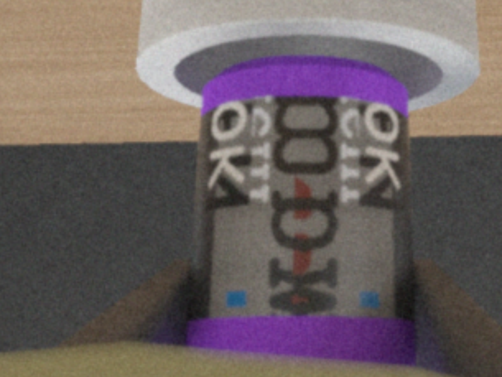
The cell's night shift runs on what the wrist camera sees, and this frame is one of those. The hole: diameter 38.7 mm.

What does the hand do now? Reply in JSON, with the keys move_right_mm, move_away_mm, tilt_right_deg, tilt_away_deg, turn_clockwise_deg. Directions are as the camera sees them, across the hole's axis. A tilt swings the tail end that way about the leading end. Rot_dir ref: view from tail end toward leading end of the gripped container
{"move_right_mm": 0.4, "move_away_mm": -1.2, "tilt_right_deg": 0, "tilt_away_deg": 0, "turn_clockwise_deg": 0}
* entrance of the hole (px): [308, 78]
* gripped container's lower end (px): [305, 82]
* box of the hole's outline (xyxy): [173, 34, 443, 112]
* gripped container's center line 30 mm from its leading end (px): [302, 304]
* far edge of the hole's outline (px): [308, 112]
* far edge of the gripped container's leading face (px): [305, 105]
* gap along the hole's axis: 0 mm
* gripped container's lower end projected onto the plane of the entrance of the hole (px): [305, 80]
